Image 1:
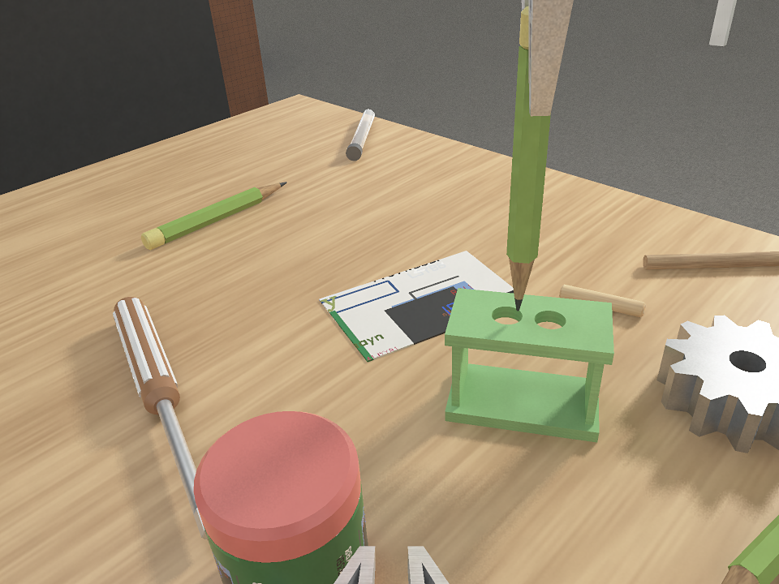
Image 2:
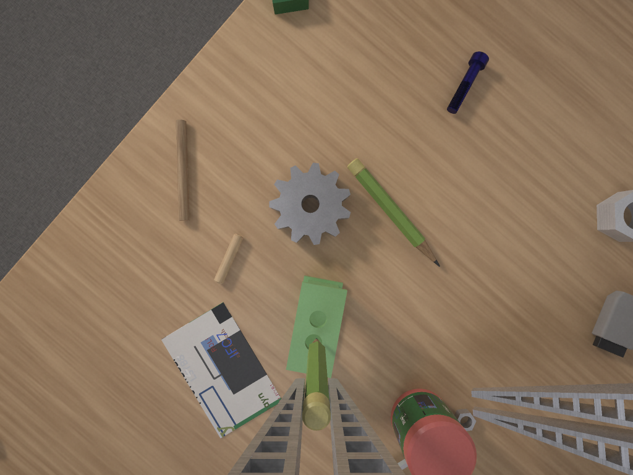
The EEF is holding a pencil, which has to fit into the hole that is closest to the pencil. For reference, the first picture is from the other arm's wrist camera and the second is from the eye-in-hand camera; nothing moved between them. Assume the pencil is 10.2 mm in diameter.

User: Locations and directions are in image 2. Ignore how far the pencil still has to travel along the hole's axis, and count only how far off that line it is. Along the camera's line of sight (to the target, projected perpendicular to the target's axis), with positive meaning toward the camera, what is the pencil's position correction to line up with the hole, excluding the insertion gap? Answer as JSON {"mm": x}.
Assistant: {"mm": -3.5}
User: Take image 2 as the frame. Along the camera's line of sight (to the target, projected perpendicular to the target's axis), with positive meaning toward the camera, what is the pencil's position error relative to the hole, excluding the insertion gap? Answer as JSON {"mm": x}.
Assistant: {"mm": 3.5}
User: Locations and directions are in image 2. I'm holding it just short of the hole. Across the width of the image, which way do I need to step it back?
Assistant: To the left.
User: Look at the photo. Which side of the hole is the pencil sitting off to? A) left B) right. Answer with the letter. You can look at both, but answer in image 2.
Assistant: B
